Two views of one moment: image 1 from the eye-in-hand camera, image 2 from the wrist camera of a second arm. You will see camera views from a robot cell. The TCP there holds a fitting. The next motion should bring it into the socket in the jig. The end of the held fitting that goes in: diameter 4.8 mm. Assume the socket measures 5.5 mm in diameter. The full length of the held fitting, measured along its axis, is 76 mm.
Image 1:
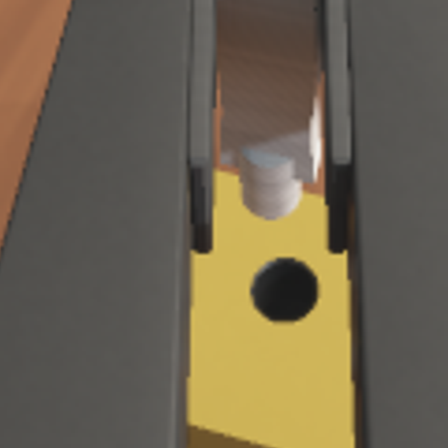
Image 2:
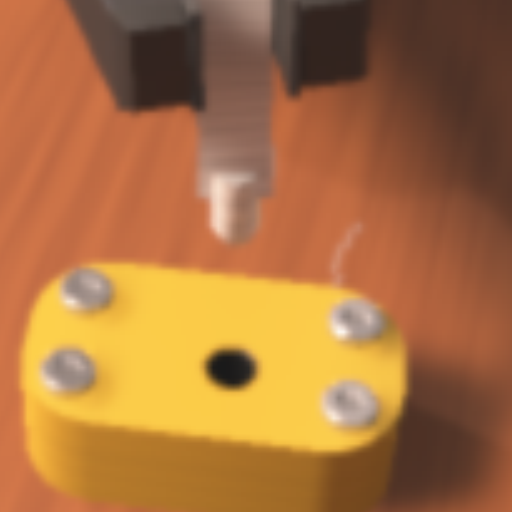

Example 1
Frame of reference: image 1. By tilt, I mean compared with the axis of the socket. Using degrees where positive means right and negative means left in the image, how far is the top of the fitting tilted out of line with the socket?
3°

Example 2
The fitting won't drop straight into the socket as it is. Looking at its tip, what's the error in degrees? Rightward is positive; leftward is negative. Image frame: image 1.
-3°

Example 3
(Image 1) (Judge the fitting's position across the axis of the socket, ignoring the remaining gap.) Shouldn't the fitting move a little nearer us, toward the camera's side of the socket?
No

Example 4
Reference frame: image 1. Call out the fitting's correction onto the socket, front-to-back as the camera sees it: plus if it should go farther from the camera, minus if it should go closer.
+2 mm

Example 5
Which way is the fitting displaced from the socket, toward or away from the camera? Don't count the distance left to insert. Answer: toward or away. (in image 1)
toward
